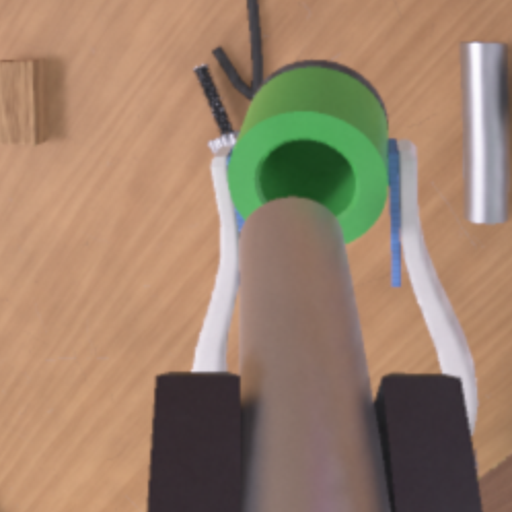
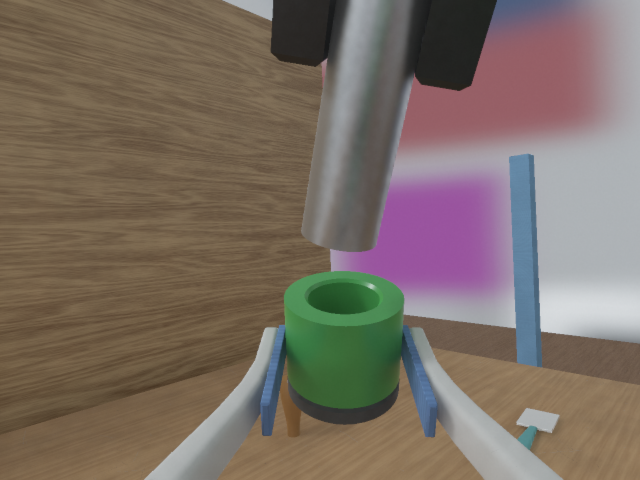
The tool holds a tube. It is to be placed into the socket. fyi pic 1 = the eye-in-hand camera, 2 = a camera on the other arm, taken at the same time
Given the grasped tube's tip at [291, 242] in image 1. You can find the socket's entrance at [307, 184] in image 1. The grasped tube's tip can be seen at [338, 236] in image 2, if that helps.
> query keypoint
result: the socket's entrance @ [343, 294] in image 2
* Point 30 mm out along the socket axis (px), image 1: [290, 269]
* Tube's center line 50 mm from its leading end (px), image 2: [378, 26]
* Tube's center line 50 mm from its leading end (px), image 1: [309, 447]
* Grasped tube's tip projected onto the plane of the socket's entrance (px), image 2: [338, 298]
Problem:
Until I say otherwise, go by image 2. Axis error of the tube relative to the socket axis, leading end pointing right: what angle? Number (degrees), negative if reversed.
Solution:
-9.8
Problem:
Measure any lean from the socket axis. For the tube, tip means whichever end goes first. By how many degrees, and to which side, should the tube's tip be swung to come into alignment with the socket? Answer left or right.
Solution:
9.8 degrees, right
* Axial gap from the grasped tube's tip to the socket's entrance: 18.1 mm
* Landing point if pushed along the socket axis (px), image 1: [300, 193]
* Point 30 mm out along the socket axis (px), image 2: [344, 190]
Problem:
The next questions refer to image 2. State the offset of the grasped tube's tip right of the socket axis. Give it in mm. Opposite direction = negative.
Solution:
-1.4
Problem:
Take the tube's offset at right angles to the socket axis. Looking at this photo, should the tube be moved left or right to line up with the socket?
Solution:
It should be moved right.
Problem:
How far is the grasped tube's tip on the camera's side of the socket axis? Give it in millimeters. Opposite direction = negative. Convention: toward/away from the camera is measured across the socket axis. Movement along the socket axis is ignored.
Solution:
2.2
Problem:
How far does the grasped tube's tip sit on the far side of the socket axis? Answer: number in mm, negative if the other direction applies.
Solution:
-2.2
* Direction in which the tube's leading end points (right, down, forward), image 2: [-0.16, 0.92, 0.35]
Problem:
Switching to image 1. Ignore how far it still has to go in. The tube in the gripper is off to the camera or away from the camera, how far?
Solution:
Away from the camera, 2.5 mm.
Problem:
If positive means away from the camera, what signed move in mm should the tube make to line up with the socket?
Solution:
-2.5 mm
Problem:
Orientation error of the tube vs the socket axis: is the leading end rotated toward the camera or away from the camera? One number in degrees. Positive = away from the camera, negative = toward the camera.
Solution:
1.1
